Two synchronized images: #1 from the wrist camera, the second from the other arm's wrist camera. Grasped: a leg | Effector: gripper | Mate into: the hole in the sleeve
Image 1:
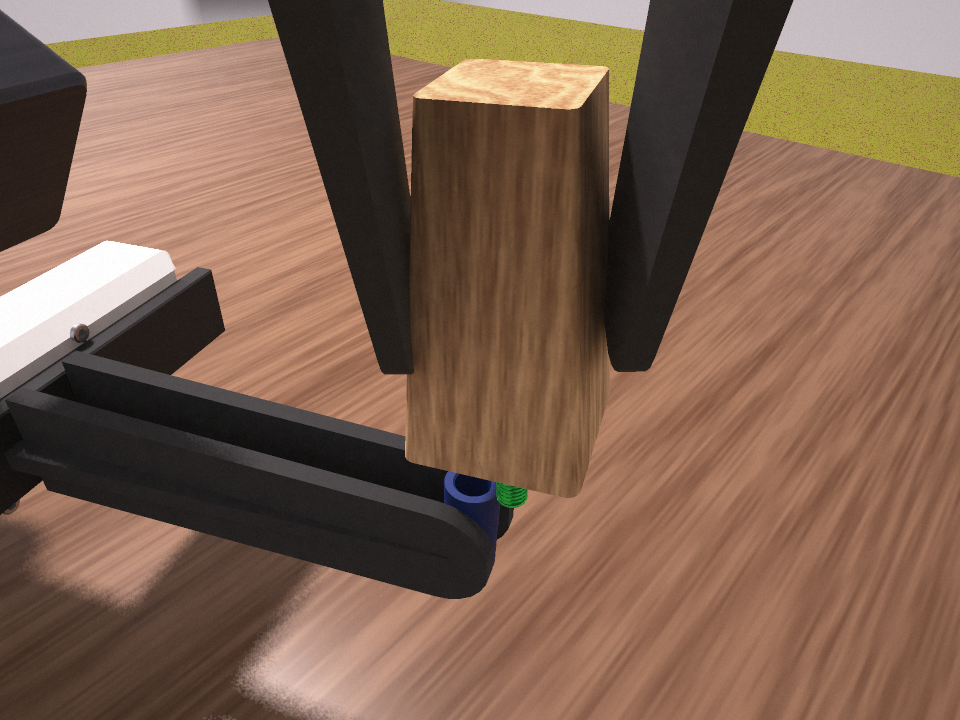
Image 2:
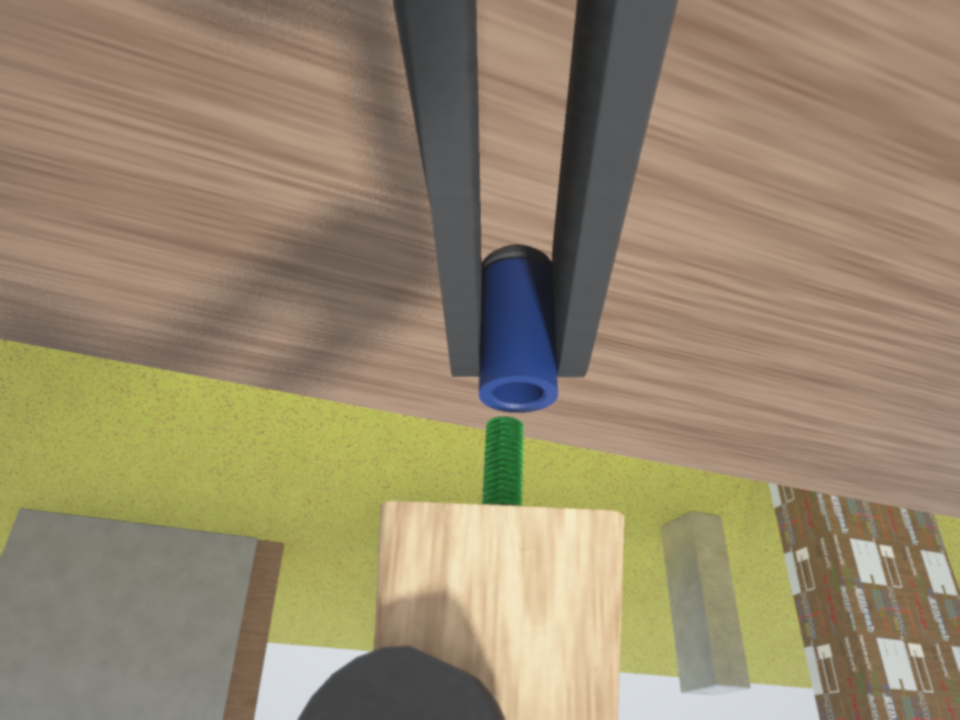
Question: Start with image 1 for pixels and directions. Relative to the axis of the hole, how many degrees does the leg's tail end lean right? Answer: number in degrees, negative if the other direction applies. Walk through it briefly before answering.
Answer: Tip at (511, 497)
50 mm back along its center line: (514, 263)
If it were straight, that would be at (537, 262)
The difference has a component of 22.9 px left
At about 6.7 px/mm, that's 22.9 / 6.7 = 3.4 mm
Its tail end leans asin(3.4 / 50) = 4° that way, so its tip points right
Answer: -4
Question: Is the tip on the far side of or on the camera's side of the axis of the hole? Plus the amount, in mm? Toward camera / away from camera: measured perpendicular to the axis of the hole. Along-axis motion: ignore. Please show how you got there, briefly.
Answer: Image 1: tip at (511, 497), hole at (473, 481)
Image 2: tip at (504, 424), hole at (518, 395)
Let g be the gap along the axis, d the offset away from image 1's camera, and s the offset to the right in image 1
s ≈ 7.7 mm
In image 1 it looks -2.5 mm out along the axis: 0.71 g + 0.71 d - 0.03 s = -2.5
In image 2 it looks 4.4 mm out along the axis: 0.89 g - 0.1 d + 0.45 s = 4.4
Solving: g = 0.6 mm, d = -3.8 mm
Answer: 3.8 mm to the camera's side
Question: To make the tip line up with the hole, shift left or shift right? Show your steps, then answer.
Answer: Tip at (511, 497), hole at (473, 481)
Gap along the axis ≈ 0.6 mm
Pushed straight in, it lands at (511, 499)
Its miss has a component of 39.7 px right
Scale that way ≈ 5.16 px/mm
Offset = 39.7 / 5.16 = 7.7 mm
Answer: left
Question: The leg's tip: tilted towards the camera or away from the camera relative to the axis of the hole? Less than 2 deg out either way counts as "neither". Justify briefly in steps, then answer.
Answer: Tip at (511, 497)
50 mm back along its center line: (514, 263)
If it were straight, that would be at (537, 262)
The difference has a component of 2.8 px towards the camera
At about 3.05 px/mm, that's 2.8 / 3.05 = 0.9 mm
Its tail end leans asin(0.9 / 50) = 1° that way, so its tip points away from the camera
Answer: neither
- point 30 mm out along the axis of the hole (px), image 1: (480, 356)
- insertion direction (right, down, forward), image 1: [-0.05, 0.82, 0.57]
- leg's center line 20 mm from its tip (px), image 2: (500, 554)
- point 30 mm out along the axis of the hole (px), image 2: (521, 617)
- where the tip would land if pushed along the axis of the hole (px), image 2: (504, 421)
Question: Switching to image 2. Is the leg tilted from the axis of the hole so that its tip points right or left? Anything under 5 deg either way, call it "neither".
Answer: neither
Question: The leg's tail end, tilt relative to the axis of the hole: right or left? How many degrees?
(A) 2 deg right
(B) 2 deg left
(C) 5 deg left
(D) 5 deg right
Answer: B
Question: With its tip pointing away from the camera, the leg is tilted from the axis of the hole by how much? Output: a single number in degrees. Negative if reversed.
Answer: 4
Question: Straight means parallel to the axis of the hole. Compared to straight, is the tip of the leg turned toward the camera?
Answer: No
